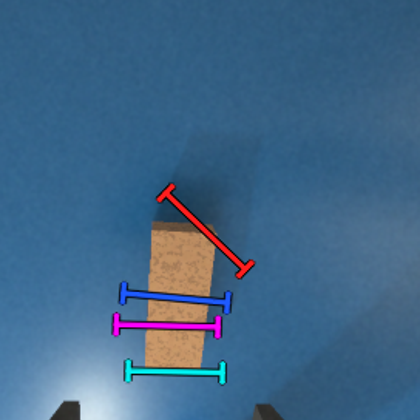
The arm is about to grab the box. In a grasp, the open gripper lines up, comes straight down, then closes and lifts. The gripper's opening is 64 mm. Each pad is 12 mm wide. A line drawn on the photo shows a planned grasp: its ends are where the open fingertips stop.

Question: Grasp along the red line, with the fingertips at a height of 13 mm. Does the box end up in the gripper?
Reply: No.
